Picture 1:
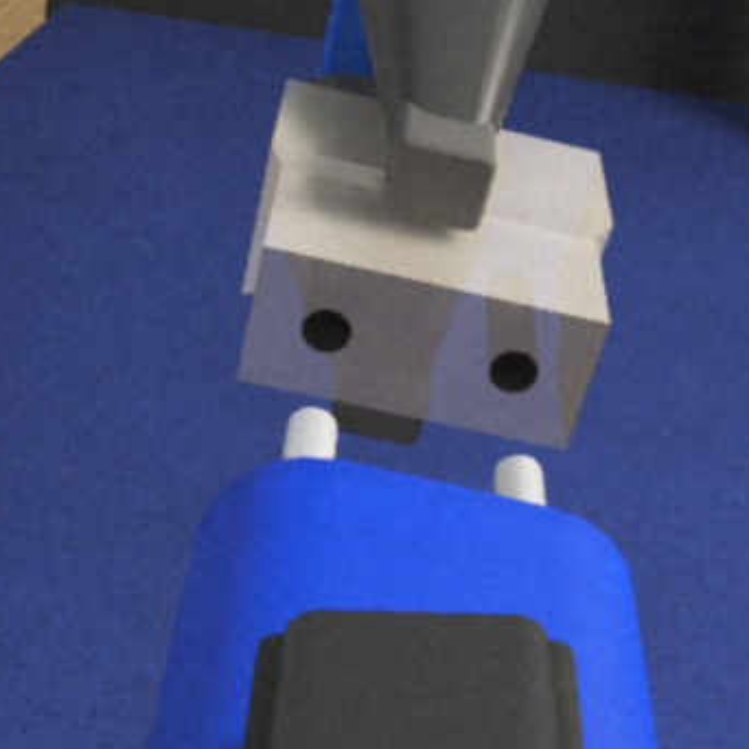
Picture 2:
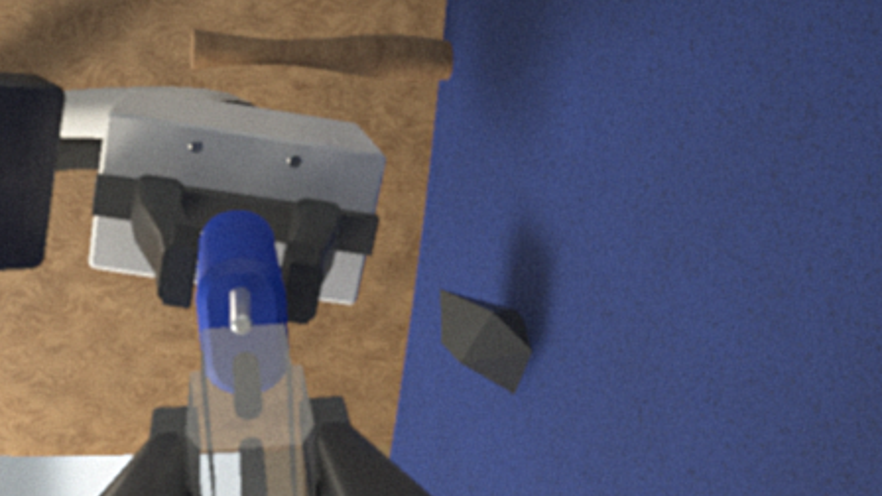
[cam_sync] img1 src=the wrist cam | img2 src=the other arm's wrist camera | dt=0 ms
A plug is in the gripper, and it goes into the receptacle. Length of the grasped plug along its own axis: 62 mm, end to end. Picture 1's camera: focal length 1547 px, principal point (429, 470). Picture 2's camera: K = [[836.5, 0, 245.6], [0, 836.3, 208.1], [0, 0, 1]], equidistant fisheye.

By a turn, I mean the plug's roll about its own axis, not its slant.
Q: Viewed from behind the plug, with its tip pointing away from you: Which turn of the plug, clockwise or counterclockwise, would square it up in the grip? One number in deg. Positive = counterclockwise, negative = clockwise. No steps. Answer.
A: 14
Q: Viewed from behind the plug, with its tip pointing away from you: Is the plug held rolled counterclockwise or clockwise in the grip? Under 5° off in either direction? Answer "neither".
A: Clockwise
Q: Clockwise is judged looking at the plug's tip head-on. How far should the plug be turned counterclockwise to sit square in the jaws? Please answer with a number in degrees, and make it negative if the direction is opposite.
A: -14
